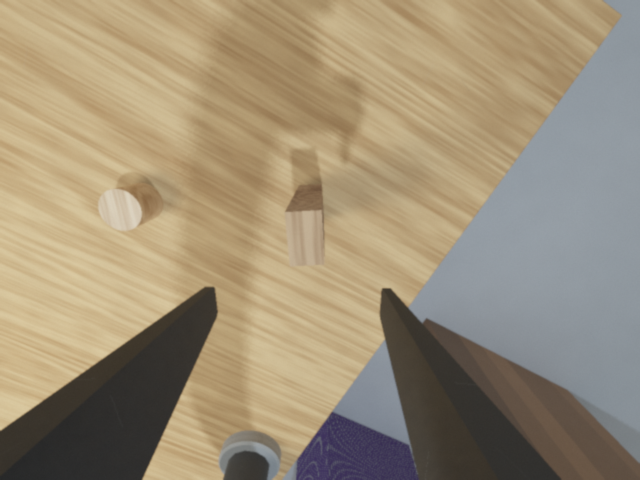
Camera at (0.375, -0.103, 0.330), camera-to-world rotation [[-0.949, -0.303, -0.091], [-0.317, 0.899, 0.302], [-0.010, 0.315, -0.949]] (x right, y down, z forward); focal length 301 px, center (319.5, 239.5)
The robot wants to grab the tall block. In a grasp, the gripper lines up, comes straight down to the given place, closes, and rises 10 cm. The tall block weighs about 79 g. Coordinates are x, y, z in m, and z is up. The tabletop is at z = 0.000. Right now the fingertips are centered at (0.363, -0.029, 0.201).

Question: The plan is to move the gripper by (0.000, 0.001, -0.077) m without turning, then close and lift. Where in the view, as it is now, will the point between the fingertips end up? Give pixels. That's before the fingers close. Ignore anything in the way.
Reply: (305, 248)

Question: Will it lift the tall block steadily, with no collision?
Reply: Yes.
